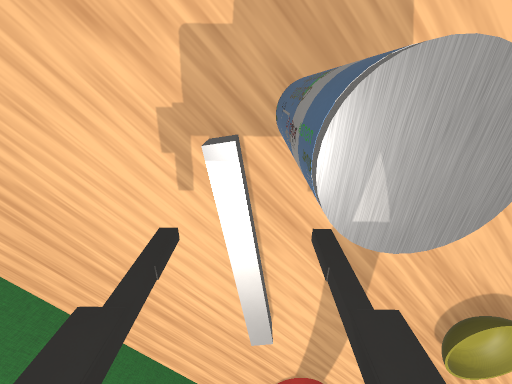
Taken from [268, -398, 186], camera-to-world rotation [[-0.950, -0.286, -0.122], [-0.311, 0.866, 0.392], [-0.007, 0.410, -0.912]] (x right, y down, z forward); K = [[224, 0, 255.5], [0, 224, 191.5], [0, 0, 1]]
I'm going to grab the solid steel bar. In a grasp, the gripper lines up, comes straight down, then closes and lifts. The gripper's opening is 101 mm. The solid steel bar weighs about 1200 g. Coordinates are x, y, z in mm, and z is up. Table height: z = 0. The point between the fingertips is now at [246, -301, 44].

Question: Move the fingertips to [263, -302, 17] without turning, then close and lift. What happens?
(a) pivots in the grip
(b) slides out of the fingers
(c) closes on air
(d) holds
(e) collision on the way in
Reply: a

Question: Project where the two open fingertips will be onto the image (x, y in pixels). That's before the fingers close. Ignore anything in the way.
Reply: [170, 208] and [287, 209]

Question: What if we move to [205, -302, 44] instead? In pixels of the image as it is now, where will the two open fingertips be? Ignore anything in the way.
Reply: [231, 246] and [361, 247]

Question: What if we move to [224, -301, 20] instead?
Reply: [213, 224] and [329, 225]

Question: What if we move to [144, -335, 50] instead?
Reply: [323, 237] and [461, 238]

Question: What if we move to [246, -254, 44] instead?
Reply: [169, 277] and [288, 278]

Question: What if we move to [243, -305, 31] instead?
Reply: [188, 220] and [314, 221]

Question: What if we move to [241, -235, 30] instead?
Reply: [176, 282] and [285, 283]
